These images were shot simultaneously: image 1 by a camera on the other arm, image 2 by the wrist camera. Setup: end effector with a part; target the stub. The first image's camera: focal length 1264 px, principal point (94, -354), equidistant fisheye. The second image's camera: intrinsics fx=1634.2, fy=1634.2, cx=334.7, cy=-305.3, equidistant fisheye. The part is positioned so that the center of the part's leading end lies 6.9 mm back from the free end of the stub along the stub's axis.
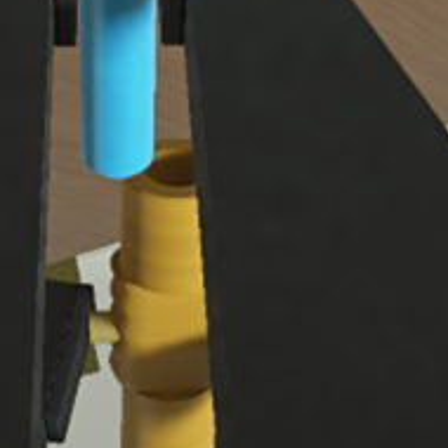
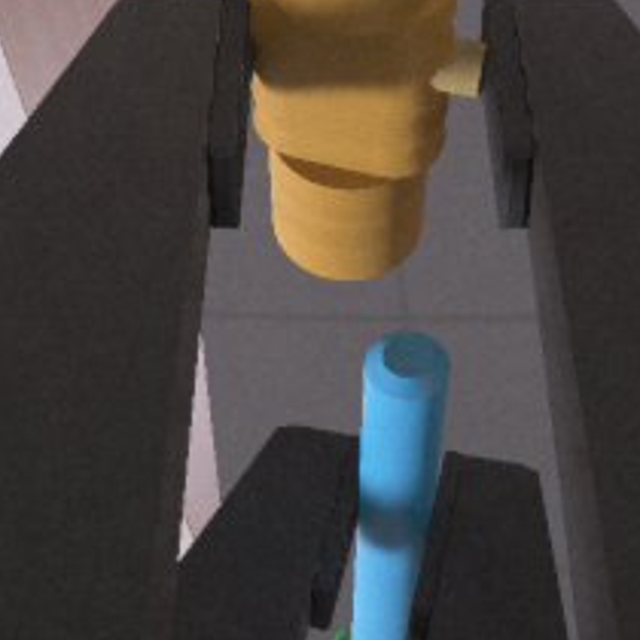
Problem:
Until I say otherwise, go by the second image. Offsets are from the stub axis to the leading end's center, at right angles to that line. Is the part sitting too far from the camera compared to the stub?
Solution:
Yes
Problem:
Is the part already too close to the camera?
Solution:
No
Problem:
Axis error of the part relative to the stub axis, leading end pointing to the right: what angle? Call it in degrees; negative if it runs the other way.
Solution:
0
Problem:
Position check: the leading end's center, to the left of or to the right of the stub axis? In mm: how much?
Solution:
5.4 mm left
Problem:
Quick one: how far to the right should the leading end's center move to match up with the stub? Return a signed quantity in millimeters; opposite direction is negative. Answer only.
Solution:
5.4
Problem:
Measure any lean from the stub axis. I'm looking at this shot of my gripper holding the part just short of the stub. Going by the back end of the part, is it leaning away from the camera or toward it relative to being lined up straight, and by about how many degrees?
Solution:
Toward the camera, 5°
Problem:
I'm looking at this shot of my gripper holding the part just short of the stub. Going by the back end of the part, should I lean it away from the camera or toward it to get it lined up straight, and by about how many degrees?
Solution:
Away from the camera, 5°
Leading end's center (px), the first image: (178, 167)
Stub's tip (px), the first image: (117, 164)
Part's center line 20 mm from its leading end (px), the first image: (172, 305)
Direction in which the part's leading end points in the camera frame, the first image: [0.00, -0.98, -0.19]
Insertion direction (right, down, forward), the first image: [-0.01, -0.96, -0.27]
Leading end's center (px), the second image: (348, 219)
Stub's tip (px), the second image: (408, 356)
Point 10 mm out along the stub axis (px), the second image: (414, 285)
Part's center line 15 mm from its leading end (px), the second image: (349, 109)
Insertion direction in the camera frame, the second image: [-0.01, 0.83, 0.55]
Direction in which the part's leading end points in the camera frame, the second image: [0.00, 0.78, 0.62]
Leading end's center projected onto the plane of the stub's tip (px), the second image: (347, 268)
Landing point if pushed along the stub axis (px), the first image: (179, 117)
